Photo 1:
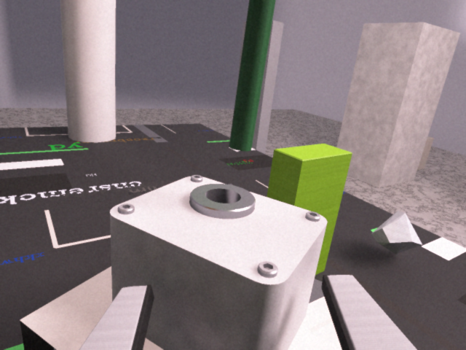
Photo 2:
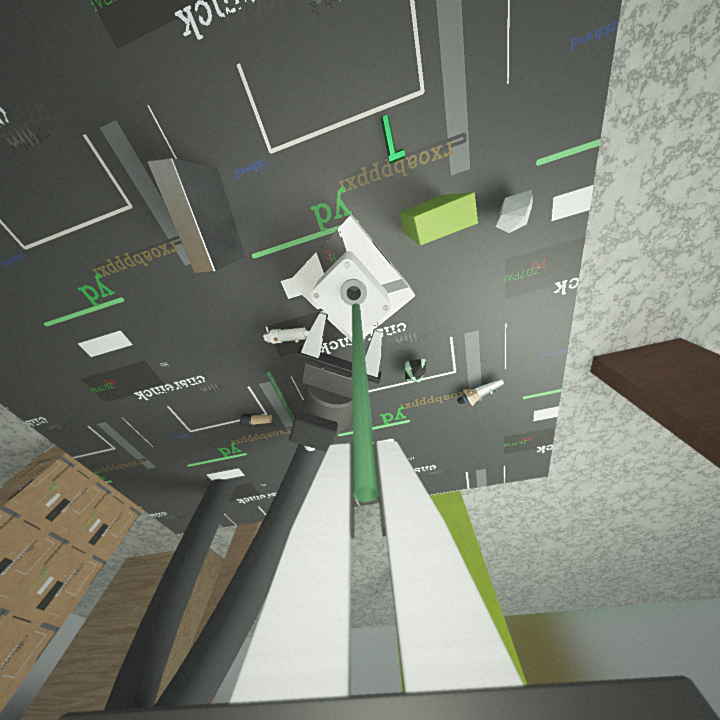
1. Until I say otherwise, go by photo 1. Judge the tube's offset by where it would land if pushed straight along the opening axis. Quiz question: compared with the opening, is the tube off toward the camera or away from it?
Toward it

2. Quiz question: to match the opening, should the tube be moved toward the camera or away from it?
Away from it

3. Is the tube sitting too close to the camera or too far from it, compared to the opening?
Too close

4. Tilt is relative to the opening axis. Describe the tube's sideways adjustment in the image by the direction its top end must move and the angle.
Left, 2°

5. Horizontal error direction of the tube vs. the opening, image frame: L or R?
R

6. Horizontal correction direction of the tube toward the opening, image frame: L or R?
L

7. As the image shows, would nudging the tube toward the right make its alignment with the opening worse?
Yes
